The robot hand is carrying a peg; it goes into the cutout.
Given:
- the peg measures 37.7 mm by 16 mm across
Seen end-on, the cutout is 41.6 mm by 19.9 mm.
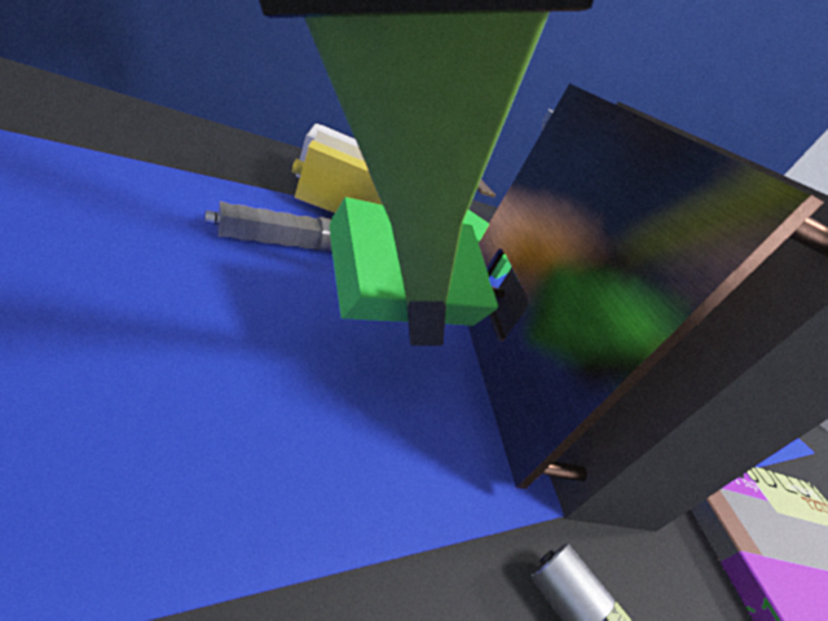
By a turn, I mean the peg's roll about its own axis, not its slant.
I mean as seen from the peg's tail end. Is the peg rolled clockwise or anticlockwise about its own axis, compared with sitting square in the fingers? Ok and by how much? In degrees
0°
